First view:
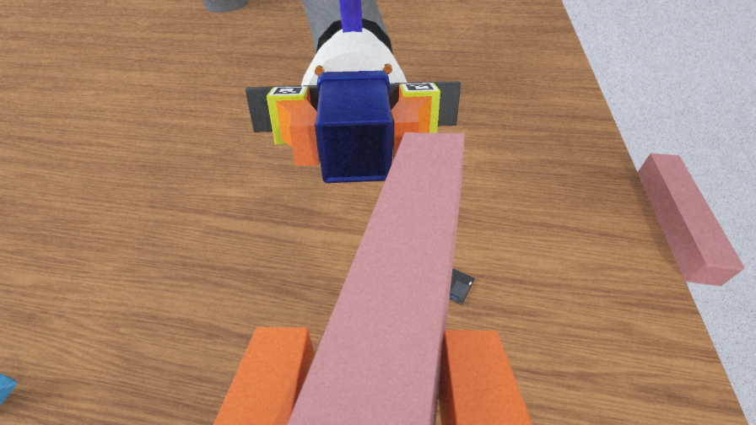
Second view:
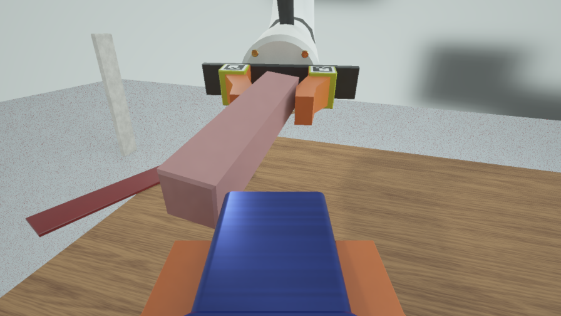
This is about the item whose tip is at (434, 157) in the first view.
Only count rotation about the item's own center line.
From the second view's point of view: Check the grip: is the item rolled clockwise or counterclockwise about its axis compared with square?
Clockwise

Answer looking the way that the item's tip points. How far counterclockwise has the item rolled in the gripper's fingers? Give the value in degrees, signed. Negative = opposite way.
+5
